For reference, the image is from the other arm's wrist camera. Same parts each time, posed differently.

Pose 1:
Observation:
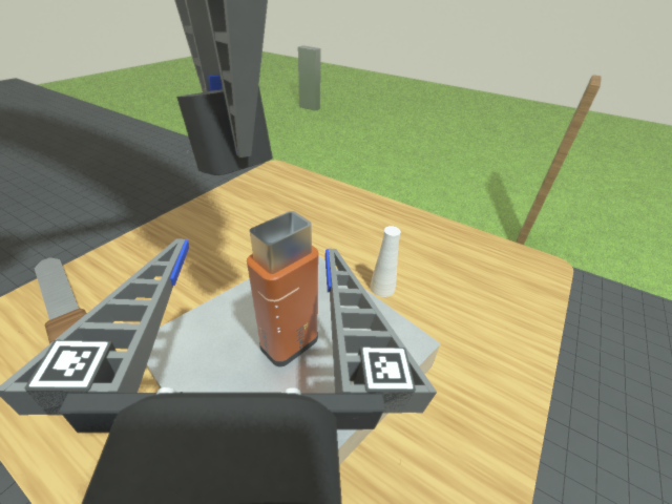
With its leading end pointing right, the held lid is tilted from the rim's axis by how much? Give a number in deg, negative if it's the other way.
6

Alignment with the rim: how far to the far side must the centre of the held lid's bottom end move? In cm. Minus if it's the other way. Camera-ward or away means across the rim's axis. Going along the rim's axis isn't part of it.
-2.8

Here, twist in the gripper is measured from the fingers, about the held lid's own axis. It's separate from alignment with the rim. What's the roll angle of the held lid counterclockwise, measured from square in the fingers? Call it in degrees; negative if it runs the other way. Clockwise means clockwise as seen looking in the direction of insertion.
16

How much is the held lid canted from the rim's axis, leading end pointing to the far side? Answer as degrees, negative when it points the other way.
-12

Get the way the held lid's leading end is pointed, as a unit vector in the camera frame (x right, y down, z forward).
[0.10, 0.87, 0.48]

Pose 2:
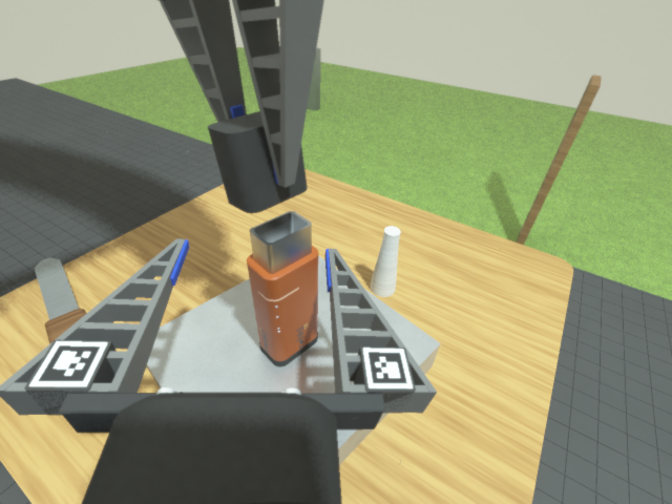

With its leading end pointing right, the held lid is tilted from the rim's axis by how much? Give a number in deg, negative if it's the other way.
6

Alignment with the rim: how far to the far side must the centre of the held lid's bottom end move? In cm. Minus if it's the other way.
-0.6

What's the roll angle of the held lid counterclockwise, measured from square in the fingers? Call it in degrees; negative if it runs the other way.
0

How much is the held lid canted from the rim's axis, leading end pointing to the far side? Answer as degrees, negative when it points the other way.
-6

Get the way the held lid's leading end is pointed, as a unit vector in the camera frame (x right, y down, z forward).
[0.08, 0.82, 0.56]

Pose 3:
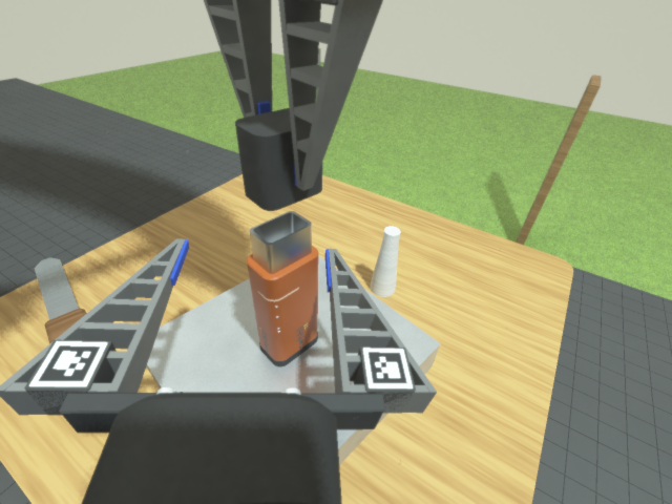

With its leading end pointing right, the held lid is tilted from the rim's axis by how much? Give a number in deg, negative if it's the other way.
0

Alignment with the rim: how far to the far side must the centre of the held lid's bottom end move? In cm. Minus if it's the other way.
-1.0

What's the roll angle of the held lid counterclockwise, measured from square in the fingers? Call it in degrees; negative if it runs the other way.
0

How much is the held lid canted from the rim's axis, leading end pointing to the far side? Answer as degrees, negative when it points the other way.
0

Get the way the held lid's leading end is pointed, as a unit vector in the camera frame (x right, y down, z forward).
[-0.04, 0.77, 0.63]

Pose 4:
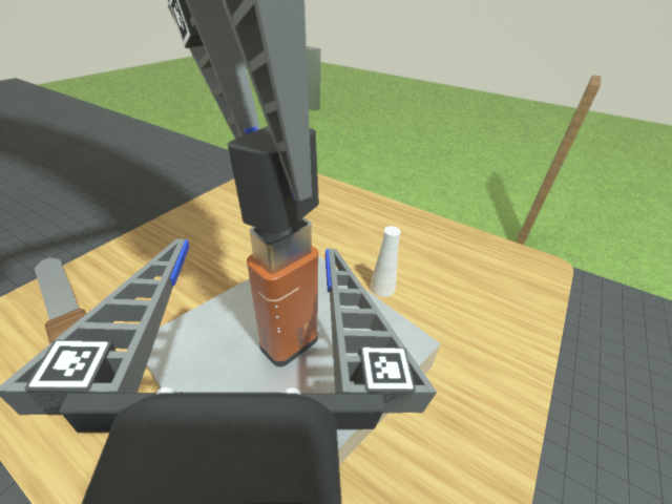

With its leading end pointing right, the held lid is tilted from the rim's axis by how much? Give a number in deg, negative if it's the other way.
2

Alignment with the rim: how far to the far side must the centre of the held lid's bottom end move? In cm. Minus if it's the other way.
0.2

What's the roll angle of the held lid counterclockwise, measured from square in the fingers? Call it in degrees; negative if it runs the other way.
29

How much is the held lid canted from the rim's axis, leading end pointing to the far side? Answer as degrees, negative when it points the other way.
-4

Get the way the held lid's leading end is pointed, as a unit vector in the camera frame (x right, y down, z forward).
[0.01, 0.81, 0.58]

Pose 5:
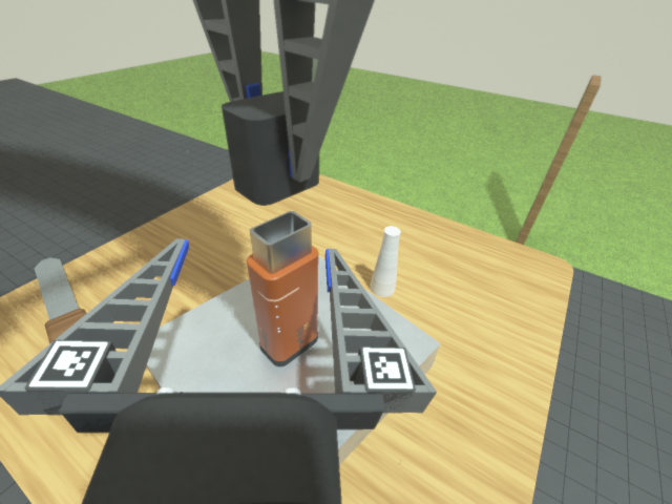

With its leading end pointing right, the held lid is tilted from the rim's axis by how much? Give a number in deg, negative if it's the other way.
0

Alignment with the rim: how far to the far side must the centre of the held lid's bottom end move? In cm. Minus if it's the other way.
0.0

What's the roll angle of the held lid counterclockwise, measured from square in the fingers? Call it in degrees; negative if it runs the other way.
0

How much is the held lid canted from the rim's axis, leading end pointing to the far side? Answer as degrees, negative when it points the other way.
0

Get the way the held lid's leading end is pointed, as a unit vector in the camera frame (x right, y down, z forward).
[-0.04, 0.77, 0.63]

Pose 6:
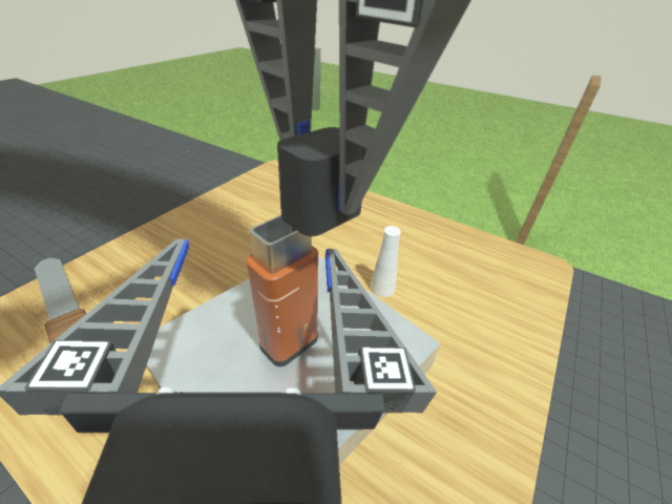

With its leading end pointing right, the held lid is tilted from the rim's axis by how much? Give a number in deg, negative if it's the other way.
-1

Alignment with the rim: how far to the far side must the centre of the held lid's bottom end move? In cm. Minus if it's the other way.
0.4

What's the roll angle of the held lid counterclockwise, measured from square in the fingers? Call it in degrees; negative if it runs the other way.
0

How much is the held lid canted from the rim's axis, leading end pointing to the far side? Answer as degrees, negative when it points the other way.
-1

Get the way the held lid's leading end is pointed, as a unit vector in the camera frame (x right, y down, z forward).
[-0.05, 0.78, 0.62]

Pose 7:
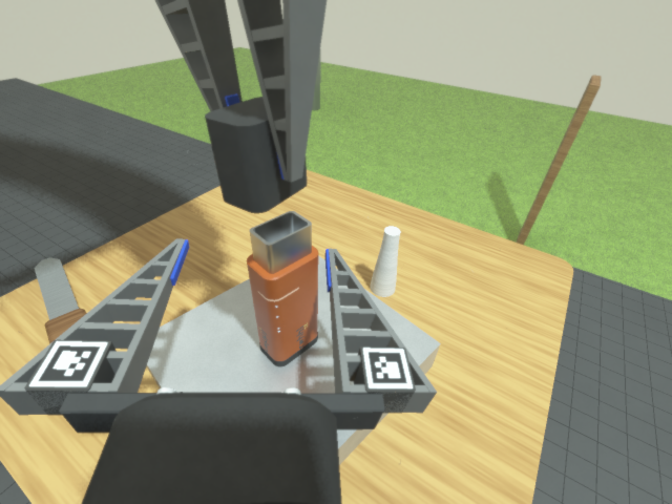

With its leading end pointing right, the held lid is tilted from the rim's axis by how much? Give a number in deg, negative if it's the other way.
2

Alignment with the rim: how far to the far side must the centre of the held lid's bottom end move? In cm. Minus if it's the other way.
0.3

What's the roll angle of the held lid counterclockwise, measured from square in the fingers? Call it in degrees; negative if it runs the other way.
12

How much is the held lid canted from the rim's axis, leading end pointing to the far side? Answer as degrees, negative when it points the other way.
-2

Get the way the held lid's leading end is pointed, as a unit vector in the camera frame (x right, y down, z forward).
[0.00, 0.79, 0.62]
